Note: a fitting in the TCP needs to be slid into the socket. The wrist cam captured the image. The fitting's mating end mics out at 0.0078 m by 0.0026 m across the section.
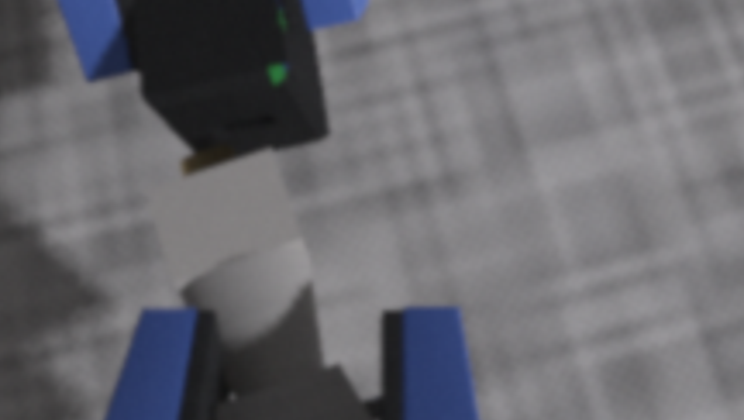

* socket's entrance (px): (243, 125)
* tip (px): (205, 154)
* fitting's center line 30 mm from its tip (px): (270, 353)
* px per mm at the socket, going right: 7.3
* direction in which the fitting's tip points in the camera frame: [-0.33, -0.82, 0.47]
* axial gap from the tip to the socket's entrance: 3 mm
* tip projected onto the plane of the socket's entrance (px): (203, 135)
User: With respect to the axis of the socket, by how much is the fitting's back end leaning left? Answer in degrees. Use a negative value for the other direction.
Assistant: -9.4
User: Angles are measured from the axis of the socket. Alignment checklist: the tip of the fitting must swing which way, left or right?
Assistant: right
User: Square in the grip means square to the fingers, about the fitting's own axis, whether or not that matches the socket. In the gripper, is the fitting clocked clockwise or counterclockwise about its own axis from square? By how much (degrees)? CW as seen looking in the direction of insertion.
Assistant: Hard to tell from this view: somewhere between 16.0 degrees clockwise and 13.0 degrees counterclockwise. A closer look or another angle would help.
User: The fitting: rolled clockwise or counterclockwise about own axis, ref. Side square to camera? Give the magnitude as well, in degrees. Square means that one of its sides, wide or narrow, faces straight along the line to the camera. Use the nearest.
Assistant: Can't tell exactly from this view: somewhere between 5.0 degrees clockwise and 24.0 degrees counterclockwise. I'd look again from closer, or from another side.
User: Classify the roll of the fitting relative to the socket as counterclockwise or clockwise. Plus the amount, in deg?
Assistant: Can't tell exactly from this view: probably between 31.0 degrees clockwise and 2.0 degrees clockwise. A closer look or another angle would help.
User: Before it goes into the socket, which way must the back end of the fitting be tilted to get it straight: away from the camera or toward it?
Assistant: The back end must be tilted 5.4° away from the camera.
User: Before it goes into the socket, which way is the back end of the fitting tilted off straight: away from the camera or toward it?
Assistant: The back end is tilted 5.4° toward the camera.
